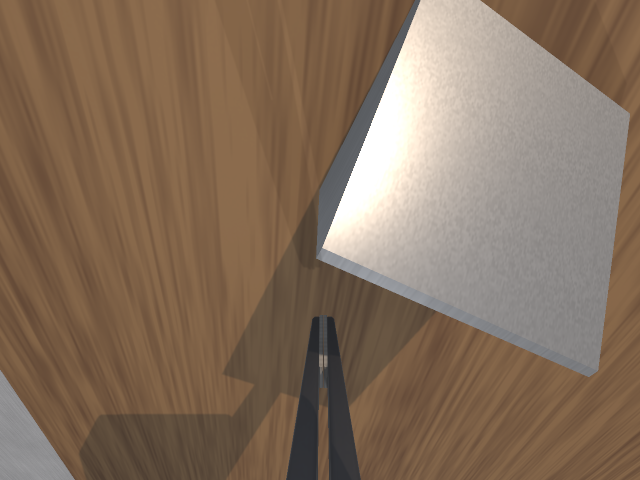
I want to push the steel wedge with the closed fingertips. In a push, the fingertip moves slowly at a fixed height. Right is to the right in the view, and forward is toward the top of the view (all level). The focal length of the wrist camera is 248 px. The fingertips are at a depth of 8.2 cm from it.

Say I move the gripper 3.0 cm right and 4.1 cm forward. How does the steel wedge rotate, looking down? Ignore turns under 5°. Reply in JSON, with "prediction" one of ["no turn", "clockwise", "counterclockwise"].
{"prediction": "no turn"}
